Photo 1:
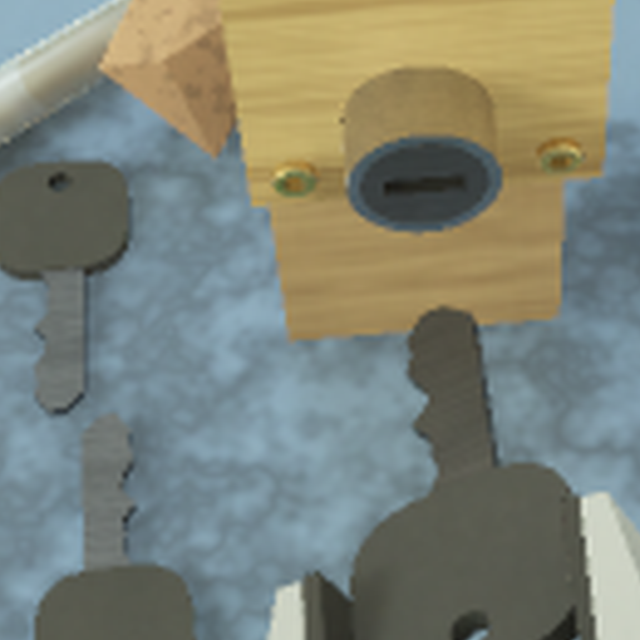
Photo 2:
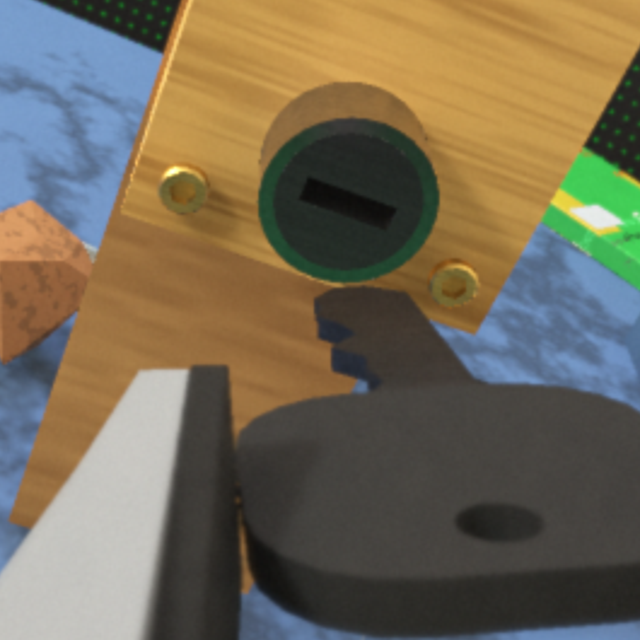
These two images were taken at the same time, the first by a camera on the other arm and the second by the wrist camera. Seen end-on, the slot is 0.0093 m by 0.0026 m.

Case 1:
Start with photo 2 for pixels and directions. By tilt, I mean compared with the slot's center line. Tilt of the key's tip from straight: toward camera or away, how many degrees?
Away, 14°

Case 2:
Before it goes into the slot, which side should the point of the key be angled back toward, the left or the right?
It should be angled back toward the right.

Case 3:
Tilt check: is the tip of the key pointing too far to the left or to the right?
left

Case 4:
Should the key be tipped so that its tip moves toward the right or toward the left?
Its tip should move toward the right.

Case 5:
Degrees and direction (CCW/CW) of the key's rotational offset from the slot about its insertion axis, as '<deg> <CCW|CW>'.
23 CCW

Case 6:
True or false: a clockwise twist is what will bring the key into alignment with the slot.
True
